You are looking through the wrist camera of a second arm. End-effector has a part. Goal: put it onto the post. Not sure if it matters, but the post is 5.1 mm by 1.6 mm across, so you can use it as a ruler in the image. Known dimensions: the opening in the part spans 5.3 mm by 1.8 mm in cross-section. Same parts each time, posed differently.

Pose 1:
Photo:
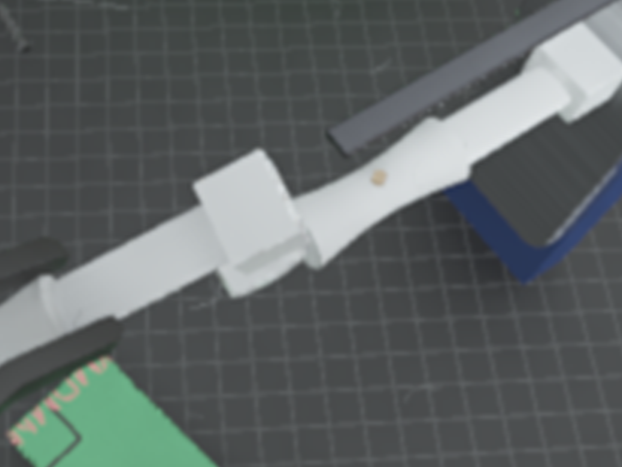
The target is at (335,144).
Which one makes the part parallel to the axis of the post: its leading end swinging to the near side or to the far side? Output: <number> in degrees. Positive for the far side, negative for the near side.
24

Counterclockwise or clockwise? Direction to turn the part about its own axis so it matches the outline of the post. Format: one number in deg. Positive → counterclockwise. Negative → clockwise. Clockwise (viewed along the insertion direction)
5

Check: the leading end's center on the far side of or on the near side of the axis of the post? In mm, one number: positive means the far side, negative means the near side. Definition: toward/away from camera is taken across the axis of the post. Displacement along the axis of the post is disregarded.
1.1
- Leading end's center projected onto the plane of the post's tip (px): (343,163)

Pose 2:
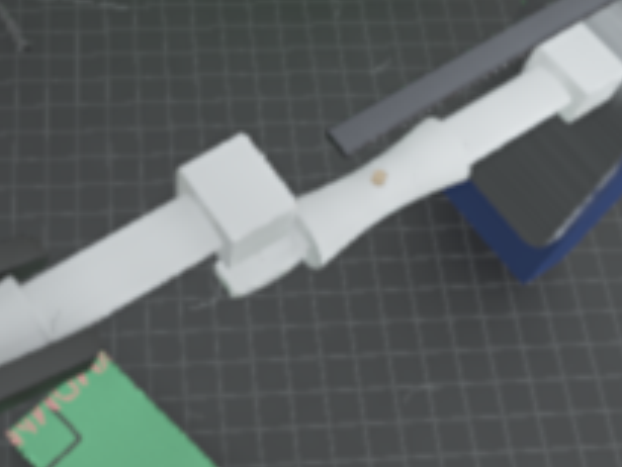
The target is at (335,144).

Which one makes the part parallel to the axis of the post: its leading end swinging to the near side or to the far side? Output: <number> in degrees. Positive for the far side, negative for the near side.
0

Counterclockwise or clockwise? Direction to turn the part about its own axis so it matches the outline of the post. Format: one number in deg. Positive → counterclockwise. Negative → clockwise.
0

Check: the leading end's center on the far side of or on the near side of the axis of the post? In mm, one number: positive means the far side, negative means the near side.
0.0
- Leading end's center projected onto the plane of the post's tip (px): (335,144)

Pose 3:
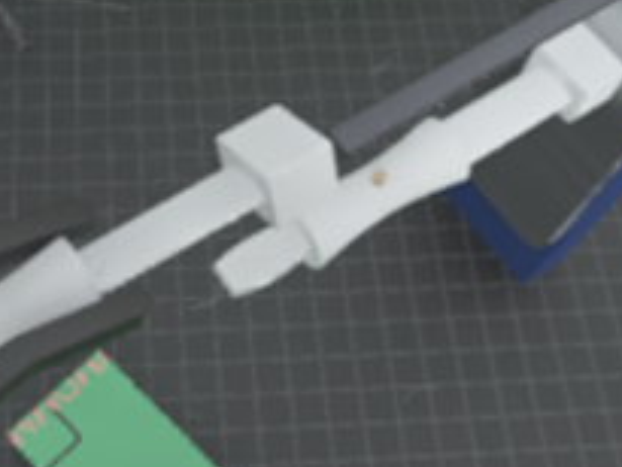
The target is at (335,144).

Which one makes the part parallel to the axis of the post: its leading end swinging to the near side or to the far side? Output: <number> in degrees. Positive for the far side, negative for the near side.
0

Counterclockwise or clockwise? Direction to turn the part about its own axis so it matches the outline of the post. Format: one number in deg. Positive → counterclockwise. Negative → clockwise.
-26

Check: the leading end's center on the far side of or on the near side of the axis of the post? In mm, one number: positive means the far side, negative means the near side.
0.8
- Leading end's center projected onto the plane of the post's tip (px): (328,136)

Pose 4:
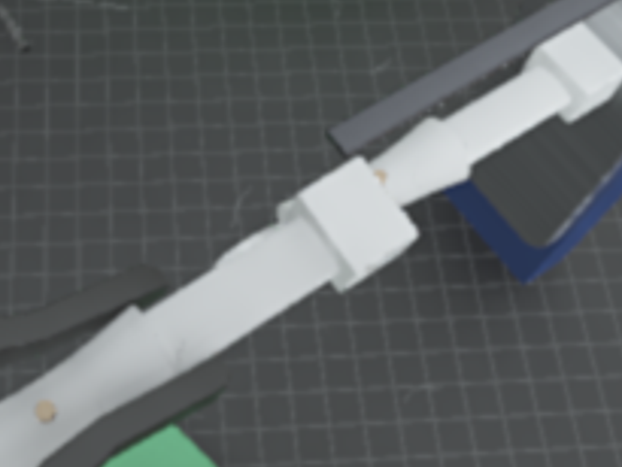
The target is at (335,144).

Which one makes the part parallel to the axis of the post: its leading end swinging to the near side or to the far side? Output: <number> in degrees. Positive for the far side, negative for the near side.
1

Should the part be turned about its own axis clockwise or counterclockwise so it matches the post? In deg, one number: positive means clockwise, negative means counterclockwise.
-8

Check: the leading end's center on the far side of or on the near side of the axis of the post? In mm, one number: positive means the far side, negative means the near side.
-3.1
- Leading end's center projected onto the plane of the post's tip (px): (383,203)

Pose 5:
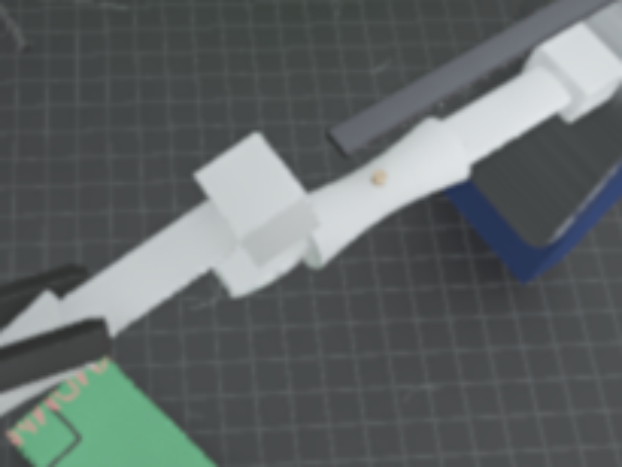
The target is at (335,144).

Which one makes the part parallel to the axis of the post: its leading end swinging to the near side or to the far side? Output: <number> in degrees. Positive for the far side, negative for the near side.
16

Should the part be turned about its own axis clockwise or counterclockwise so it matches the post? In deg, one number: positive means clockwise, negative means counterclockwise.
14

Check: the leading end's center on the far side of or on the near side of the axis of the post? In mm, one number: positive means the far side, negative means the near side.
-1.3
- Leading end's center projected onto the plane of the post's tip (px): (342,148)

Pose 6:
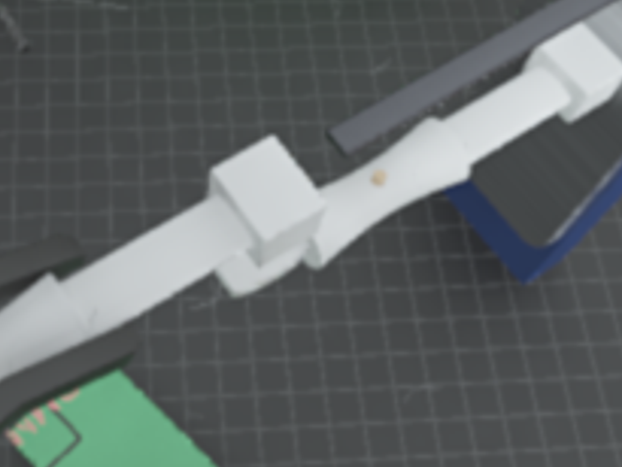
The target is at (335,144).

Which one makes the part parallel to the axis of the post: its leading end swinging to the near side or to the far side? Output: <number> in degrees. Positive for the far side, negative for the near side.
0

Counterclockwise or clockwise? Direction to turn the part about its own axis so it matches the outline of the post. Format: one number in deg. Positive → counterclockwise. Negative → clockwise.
0

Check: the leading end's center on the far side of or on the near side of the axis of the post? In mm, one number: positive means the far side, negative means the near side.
2.8
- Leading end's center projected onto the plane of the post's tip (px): (335,161)

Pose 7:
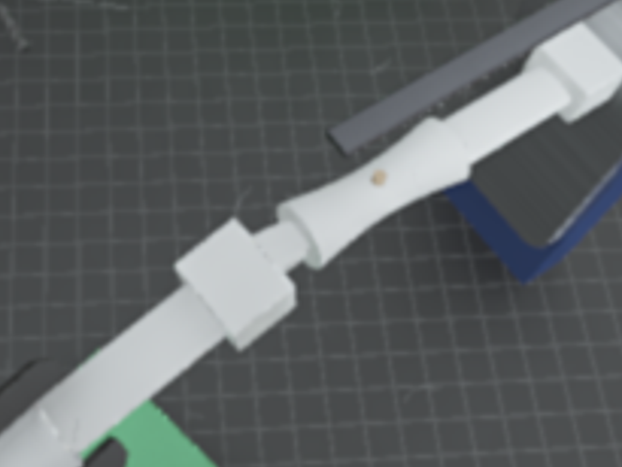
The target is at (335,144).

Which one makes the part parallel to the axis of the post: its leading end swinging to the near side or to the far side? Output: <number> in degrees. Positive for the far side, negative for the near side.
8

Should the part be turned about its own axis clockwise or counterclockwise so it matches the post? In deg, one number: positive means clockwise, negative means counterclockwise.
0

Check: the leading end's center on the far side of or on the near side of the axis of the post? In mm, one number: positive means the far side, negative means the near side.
4.0
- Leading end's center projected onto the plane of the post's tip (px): (358,206)

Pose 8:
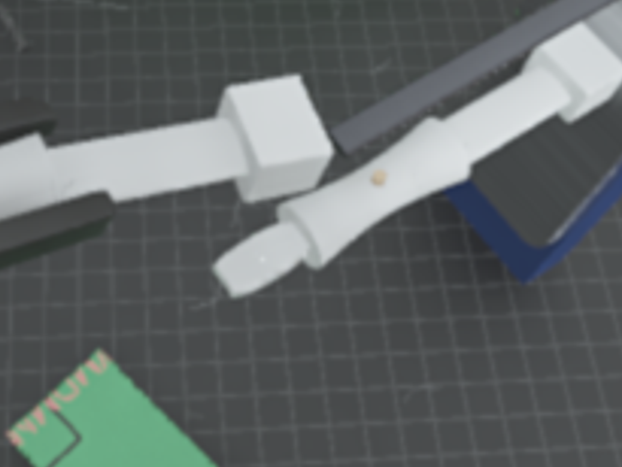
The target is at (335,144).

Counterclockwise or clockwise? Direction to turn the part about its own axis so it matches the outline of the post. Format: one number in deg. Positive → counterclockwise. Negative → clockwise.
0

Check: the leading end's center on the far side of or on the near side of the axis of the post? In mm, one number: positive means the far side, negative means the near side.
-2.5
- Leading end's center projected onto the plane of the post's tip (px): (330,118)
